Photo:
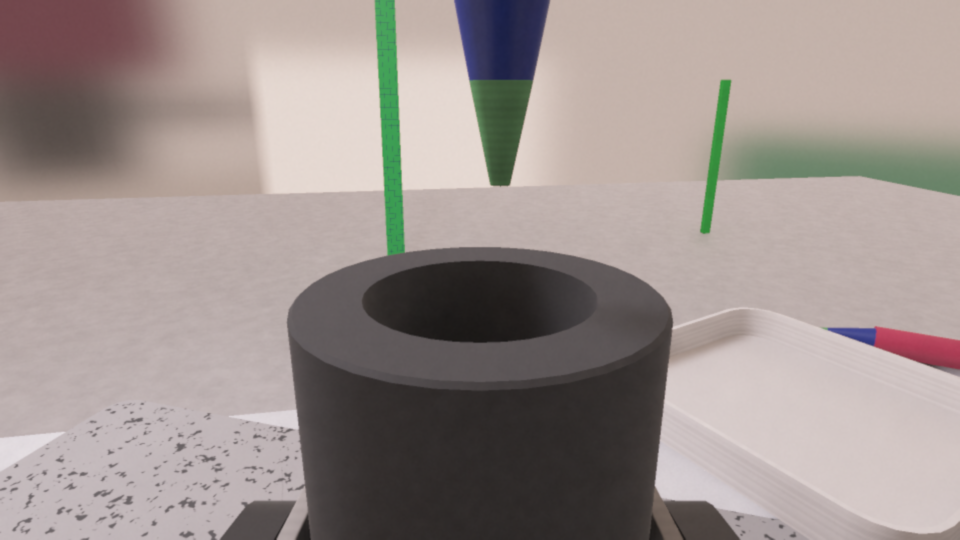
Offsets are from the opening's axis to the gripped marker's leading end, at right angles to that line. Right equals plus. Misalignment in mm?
1.7 mm
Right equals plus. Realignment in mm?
-1.7 mm
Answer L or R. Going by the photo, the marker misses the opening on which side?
R
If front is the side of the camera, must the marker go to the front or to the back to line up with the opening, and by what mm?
To the back, 0.9 mm.
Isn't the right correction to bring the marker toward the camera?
No
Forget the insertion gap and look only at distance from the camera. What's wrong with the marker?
Too close to the camera.
